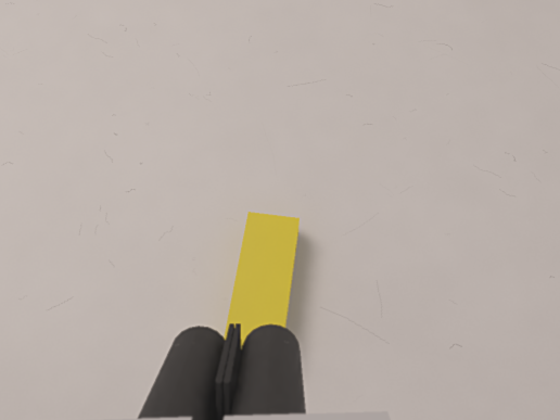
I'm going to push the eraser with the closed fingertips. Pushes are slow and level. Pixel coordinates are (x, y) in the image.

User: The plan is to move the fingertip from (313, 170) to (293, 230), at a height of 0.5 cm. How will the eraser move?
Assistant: It slides along with almost no turn.
